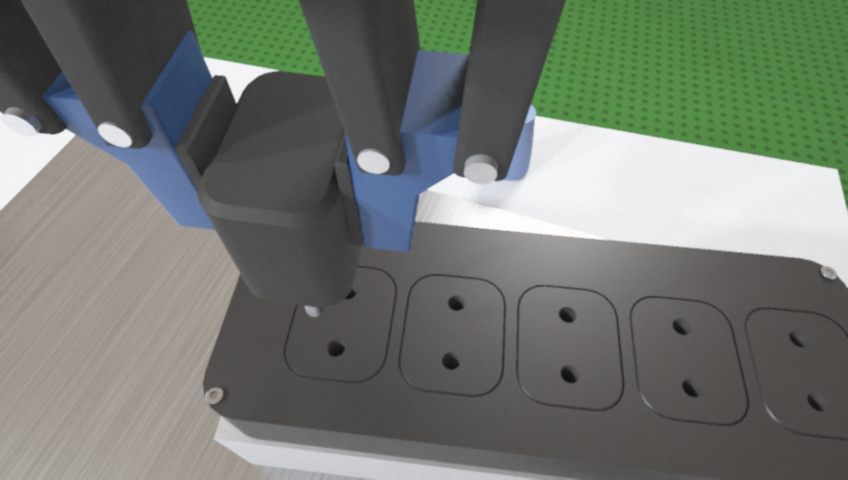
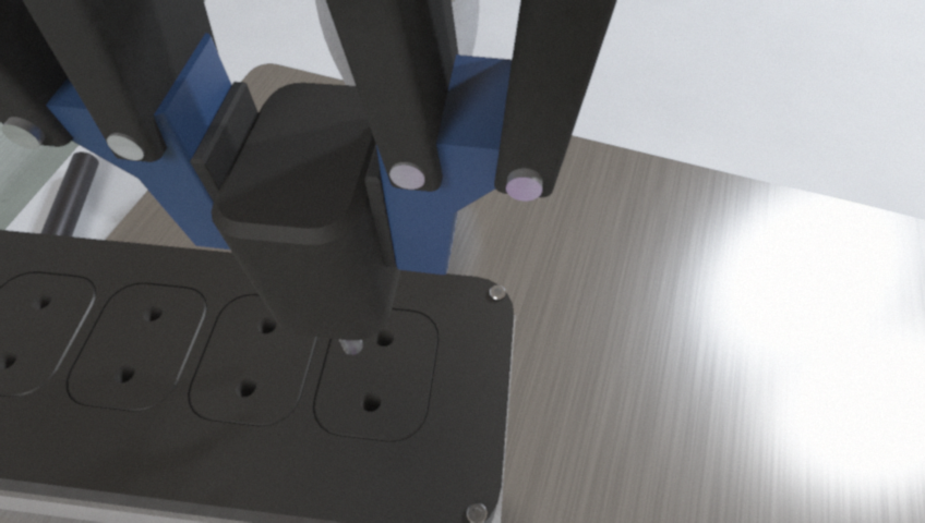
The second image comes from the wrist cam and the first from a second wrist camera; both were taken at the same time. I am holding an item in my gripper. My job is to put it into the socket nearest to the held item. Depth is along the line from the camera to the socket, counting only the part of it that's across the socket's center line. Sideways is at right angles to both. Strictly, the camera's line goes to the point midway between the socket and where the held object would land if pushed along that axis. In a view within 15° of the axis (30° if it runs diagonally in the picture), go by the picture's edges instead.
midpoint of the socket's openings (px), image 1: (342, 319)
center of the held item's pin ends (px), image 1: (324, 275)
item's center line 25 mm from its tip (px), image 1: (309, 221)
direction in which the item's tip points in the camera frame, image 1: [-0.03, 0.53, 0.85]
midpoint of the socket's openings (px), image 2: (378, 368)
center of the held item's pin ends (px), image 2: (363, 310)
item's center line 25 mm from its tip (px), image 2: (341, 247)
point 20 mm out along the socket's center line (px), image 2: (367, 337)
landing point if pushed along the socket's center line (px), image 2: (379, 362)
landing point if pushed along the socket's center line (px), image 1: (340, 324)
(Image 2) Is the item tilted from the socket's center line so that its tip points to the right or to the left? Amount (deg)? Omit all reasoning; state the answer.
1 deg right
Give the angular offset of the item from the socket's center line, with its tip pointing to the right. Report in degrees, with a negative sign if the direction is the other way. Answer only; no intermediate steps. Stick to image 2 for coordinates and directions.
1
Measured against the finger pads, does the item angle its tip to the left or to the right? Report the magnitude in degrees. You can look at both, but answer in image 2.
2 deg right
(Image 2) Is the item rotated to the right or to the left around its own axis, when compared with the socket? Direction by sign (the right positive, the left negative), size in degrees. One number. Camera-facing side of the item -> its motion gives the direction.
-1
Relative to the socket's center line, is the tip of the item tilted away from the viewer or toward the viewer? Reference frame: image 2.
toward
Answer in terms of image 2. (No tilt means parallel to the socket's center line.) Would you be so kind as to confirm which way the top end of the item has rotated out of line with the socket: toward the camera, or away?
Away
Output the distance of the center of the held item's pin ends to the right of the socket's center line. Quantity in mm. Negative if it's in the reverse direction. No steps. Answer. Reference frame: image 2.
1
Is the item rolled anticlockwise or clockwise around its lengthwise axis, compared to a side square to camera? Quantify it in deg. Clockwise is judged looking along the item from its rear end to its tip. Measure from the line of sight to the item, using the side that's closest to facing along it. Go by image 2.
30 deg clockwise
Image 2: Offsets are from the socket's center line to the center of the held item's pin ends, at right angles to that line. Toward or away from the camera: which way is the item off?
Away from the camera
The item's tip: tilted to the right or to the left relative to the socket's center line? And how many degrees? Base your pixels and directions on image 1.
1 deg left
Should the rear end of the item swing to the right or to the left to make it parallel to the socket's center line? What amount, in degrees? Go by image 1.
1 deg left
